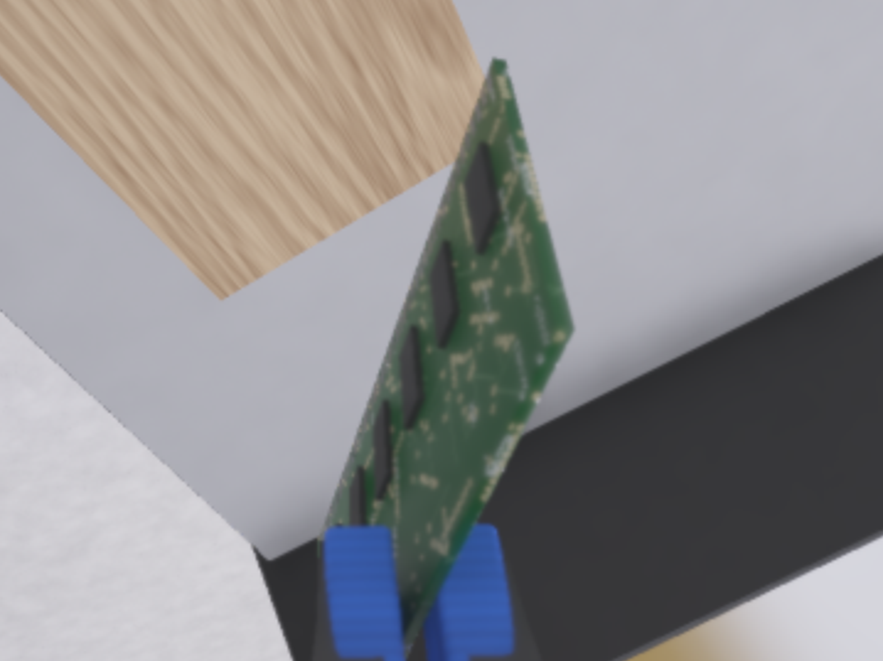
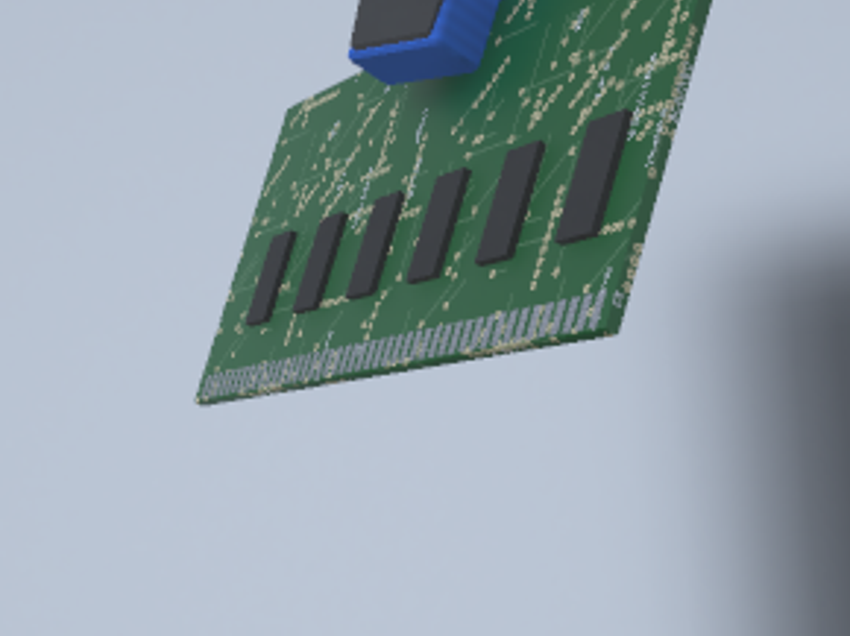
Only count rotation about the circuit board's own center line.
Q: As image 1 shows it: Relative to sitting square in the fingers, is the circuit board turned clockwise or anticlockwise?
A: Clockwise
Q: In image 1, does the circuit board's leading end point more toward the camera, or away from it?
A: Away
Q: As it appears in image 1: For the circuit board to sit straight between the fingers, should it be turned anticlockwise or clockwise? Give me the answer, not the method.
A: Anticlockwise
